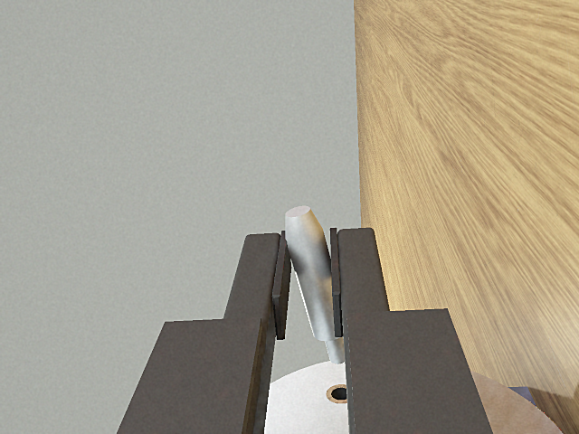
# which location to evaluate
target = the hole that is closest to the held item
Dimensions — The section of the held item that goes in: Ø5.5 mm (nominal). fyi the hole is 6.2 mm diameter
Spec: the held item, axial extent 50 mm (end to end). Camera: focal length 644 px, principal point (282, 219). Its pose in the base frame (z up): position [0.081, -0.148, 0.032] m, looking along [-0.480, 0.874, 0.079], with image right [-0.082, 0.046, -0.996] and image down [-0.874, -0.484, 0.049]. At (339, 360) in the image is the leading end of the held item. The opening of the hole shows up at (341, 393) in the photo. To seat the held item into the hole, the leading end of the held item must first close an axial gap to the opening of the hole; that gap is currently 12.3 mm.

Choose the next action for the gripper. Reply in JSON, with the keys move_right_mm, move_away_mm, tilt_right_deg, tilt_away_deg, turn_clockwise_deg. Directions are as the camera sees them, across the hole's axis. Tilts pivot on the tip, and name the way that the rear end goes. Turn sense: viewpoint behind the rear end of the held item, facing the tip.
{"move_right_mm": 0.0, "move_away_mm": -0.3, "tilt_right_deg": 11, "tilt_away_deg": 0, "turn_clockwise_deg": 0}
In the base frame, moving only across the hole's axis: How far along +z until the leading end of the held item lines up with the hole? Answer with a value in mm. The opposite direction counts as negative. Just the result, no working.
0.0
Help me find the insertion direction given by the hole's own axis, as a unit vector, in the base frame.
[-0.99, -0.10, 0.00]
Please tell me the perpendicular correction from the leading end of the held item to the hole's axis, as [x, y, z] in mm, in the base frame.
[0.0, -0.3, 0.0]
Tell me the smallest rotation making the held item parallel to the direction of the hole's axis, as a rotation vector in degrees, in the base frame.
[-1, 11, 0]
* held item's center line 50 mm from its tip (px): (297, 212)
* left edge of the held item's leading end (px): (333, 361)
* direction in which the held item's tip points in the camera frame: [0.26, 0.89, 0.37]
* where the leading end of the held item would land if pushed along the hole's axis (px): (341, 393)
